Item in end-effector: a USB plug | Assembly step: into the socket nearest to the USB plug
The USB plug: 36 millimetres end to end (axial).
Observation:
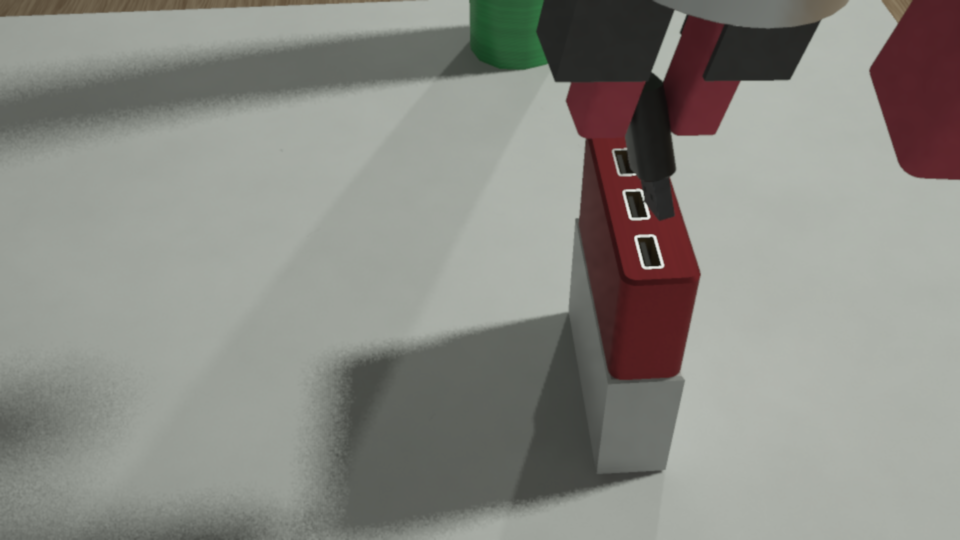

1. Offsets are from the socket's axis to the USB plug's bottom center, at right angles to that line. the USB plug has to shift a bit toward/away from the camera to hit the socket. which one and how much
away, 3.2 mm
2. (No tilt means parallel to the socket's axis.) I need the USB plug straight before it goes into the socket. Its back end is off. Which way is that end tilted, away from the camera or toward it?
Away from the camera.
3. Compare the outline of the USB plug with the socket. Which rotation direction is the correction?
Clockwise
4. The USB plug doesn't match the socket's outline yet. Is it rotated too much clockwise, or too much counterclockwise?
It's rotated too much counterclockwise.
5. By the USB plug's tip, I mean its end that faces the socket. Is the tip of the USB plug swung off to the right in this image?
Yes.
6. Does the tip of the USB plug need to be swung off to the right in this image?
No.
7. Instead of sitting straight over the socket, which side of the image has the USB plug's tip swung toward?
Right
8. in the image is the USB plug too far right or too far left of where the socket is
too far right
